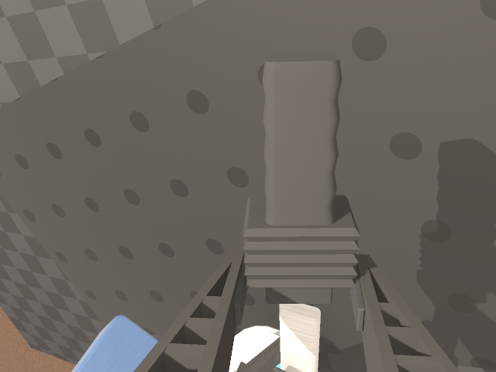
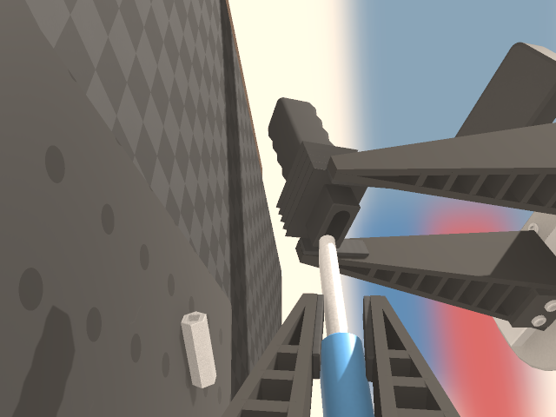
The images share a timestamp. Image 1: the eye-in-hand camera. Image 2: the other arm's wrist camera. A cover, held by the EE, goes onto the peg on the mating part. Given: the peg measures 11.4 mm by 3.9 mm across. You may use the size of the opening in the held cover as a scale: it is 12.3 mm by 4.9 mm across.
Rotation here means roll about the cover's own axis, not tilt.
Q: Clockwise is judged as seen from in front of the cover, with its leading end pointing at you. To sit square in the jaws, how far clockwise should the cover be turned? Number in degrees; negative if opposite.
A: -3.2

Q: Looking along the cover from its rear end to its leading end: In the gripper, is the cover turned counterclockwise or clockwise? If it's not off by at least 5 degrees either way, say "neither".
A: neither

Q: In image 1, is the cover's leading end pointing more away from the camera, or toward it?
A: Away
